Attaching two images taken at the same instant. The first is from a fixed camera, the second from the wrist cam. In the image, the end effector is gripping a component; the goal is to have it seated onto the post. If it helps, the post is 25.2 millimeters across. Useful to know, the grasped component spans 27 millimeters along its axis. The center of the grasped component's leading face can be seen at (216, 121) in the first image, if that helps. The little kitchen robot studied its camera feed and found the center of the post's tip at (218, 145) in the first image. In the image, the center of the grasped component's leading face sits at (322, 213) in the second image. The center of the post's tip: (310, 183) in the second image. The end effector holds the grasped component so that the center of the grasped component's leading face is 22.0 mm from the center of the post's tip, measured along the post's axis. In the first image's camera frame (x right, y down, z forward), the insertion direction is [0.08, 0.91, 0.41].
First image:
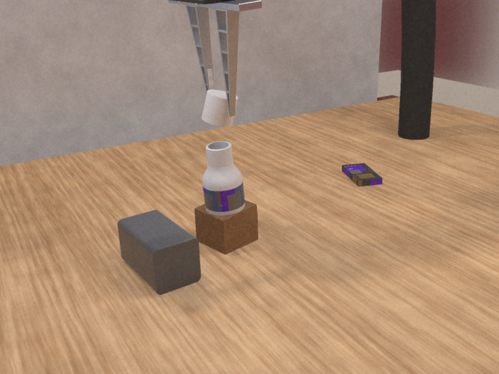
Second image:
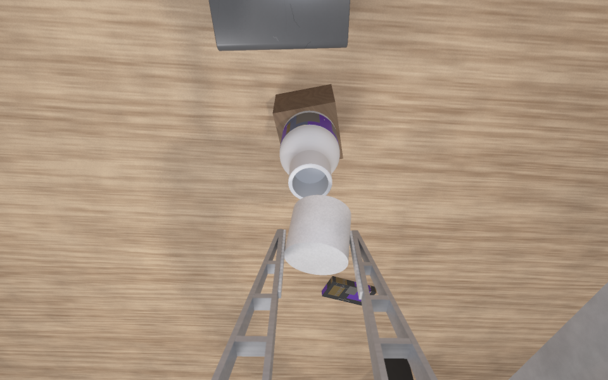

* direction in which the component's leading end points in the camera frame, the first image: [-0.23, 0.90, 0.37]
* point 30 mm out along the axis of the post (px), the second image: (310, 215)

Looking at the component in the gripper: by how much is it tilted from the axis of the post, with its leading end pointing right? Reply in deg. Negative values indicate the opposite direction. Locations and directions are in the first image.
-18
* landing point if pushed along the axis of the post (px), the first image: (219, 142)

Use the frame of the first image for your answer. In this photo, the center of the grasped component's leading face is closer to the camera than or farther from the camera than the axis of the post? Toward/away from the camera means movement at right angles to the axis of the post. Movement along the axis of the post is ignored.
farther

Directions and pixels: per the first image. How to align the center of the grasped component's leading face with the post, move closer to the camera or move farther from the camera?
closer
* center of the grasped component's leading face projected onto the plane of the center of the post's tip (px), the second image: (320, 190)
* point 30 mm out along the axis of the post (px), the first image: (215, 115)
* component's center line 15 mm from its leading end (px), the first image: (220, 106)
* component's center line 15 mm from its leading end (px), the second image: (318, 237)
